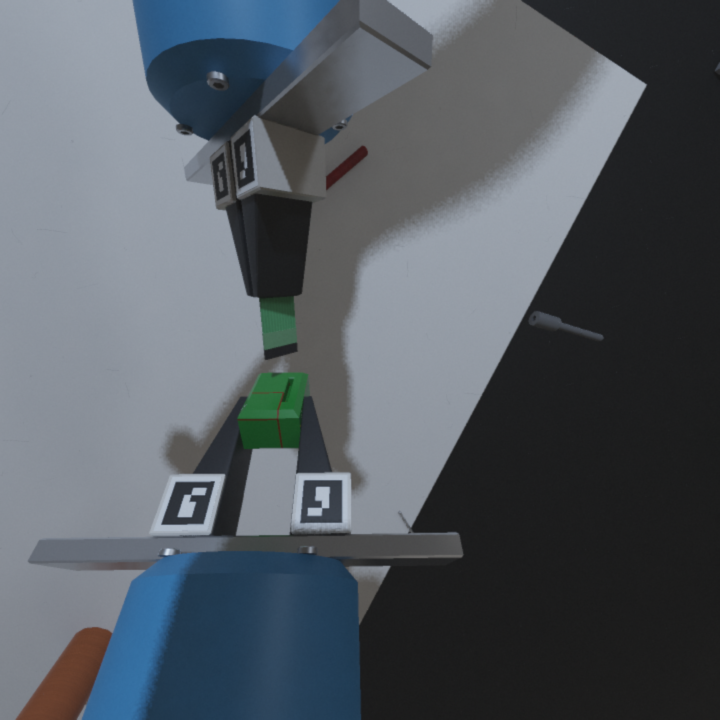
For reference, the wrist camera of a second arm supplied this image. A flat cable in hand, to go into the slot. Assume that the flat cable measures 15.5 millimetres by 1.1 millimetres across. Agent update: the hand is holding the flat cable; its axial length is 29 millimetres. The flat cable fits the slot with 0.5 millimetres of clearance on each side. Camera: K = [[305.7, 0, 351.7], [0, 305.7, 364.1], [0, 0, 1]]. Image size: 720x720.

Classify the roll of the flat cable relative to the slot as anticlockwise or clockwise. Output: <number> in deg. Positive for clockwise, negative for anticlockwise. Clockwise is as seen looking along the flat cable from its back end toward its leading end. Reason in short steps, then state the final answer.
Across its leading end, its midline runs from (265, 359) to (296, 351)
Matched to the slot, that would run from (277, 361) to (285, 350)
So it's rolled about 40° clockwise
Final answer: +40
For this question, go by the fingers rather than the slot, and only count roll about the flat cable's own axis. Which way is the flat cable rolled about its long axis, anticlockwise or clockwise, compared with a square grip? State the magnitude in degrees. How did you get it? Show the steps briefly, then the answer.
Across its leading end, its midline runs from (265, 359) to (296, 351)
Square in the fingers, that would run from (263, 359) to (299, 352)
So it's rolled about 11° anticlockwise
Final answer: anticlockwise, 11 deg
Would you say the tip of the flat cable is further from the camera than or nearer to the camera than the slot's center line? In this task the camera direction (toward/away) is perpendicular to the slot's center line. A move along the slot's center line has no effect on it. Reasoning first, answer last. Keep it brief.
Leading end at (281, 355), slot at (287, 388)
Gap along the axis ≈ 9.5 mm
Pushed straight in, it lands at (284, 376)
Its miss has a component of 12.9 px further from the camera
Scale that way ≈ 1.32 px/mm
Offset = 12.9 / 1.32 = 9.8 mm
Final answer: further
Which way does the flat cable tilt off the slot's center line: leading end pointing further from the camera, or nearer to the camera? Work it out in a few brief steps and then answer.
If it were straight, the flat cable would be seen about 63° from end-on
It's seen about 75° from end-on
Its back end leans 75 - 63 = 12° further from the camera, so its leading end points nearer to the camera
Final answer: nearer
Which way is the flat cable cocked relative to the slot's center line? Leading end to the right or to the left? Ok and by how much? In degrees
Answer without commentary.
left, 2 deg
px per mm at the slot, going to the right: 2.7
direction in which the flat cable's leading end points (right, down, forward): [0.01, 0.95, 0.30]
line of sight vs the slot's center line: 57 deg
